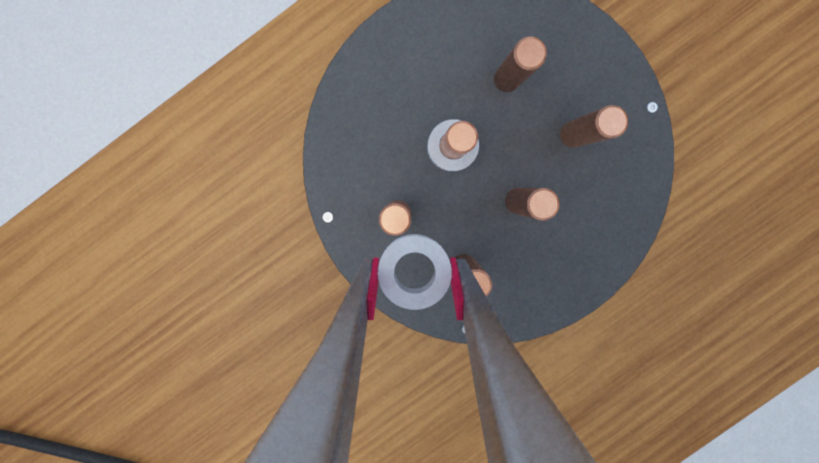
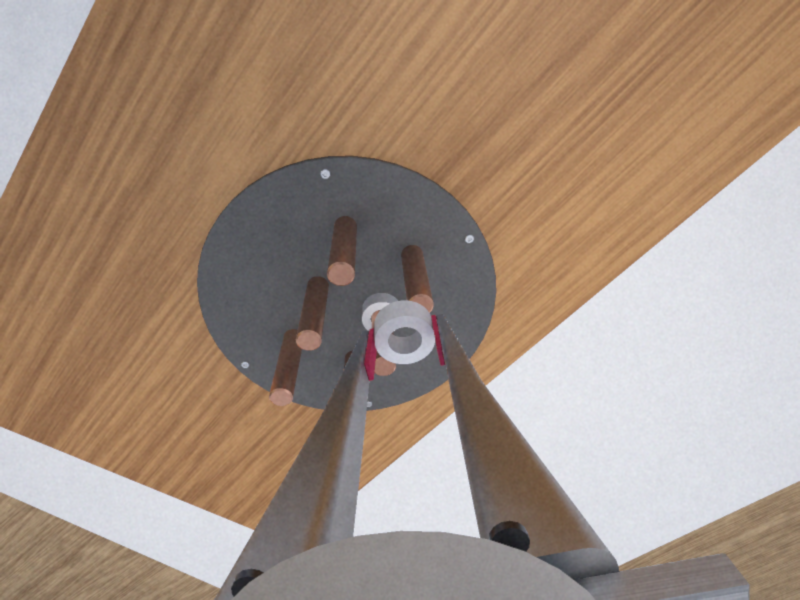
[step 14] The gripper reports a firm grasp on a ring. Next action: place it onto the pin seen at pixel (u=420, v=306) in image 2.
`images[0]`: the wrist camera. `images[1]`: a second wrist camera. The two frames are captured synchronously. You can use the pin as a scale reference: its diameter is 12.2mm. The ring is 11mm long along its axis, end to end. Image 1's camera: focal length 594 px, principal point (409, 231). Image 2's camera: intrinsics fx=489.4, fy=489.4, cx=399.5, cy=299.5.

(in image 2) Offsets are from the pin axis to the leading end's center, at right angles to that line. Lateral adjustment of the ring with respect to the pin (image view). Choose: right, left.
Right
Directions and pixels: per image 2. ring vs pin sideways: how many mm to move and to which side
8.4 mm, right
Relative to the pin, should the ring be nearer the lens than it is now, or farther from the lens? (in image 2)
Farther
